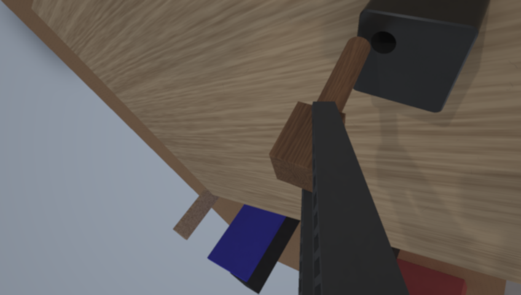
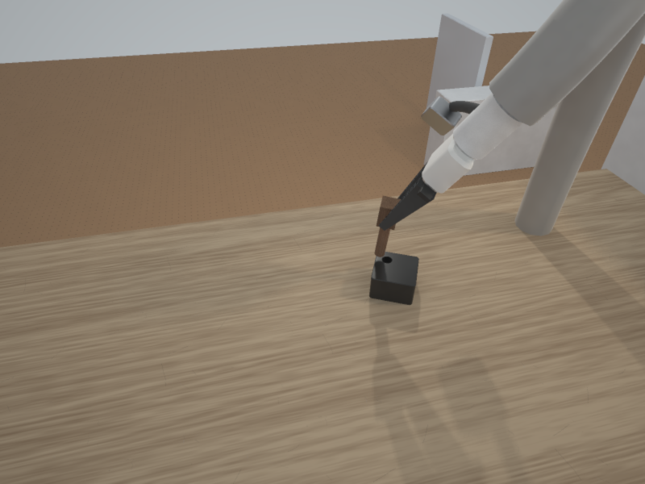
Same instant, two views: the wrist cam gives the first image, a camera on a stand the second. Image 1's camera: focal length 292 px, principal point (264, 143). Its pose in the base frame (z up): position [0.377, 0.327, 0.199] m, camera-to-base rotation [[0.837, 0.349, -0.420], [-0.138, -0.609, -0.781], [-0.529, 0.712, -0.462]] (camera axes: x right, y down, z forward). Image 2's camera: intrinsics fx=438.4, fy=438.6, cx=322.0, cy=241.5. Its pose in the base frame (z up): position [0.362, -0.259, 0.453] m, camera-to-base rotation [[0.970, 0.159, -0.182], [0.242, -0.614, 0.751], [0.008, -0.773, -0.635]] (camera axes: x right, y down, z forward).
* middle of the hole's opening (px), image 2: (387, 259)
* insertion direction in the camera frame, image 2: [-0.01, 0.77, 0.63]
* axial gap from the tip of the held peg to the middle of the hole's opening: 9.1 mm
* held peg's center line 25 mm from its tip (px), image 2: (382, 241)
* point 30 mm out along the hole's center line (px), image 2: (389, 243)
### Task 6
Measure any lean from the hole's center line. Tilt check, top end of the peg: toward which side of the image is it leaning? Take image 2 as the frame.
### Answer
Right
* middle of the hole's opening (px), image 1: (383, 42)
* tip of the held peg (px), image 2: (379, 253)
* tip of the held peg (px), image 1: (358, 46)
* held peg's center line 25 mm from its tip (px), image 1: (344, 75)
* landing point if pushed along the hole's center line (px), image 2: (378, 258)
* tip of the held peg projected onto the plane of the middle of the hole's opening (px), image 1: (364, 38)
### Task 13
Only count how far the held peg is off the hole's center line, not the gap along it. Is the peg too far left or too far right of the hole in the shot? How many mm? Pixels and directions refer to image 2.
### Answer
Left, 11.7 mm
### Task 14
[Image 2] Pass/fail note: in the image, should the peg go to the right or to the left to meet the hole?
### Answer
To the right
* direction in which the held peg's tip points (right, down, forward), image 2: [-0.06, 0.70, 0.71]
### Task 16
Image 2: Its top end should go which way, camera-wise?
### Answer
Away from the camera.
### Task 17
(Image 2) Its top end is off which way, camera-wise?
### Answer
Toward the camera.
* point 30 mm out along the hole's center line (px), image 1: (364, 73)
